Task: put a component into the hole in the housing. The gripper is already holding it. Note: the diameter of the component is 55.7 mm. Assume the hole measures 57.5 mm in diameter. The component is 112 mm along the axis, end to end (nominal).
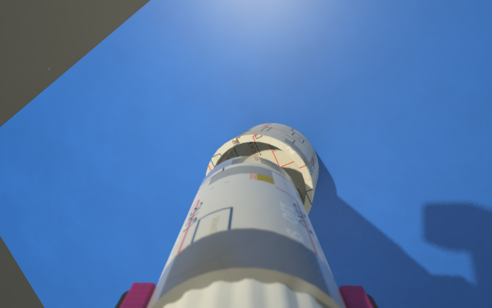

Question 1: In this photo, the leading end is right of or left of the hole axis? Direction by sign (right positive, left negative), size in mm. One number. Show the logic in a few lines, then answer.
Leading end at (247, 203), hole at (256, 189)
Gap along the axis ≈ 13.2 mm
Pushed straight in, it lands at (253, 195)
Its miss has a component of 2.4 px left
Scale that way ≈ 1.65 px/mm
Offset = 2.4 / 1.65 = 1.5 mm
=> -1.5

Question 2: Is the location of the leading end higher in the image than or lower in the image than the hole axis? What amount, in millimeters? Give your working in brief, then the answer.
Leading end at (247, 203), hole at (256, 189)
Gap along the axis ≈ 13.2 mm
Pushed straight in, it lands at (253, 195)
Its miss has a component of 5.9 px down in the image
Scale that way ≈ 1.6 px/mm
Offset = 5.9 / 1.6 = 3.7 mm
=> 3.7 mm lower

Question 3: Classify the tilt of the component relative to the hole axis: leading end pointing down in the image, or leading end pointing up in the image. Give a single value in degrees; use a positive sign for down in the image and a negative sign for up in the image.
0

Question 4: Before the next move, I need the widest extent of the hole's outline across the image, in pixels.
98

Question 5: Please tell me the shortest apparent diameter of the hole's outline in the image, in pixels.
88

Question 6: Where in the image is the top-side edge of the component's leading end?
(247, 158)

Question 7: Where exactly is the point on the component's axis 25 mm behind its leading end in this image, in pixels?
(247, 225)

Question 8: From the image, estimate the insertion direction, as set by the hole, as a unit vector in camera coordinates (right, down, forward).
[0.29, -0.23, 0.93]

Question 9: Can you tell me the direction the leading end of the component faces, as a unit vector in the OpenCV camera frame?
[0.02, -0.25, 0.97]

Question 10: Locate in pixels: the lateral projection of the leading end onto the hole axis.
(250, 197)

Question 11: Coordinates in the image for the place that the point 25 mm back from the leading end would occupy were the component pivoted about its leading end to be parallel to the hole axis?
(232, 223)
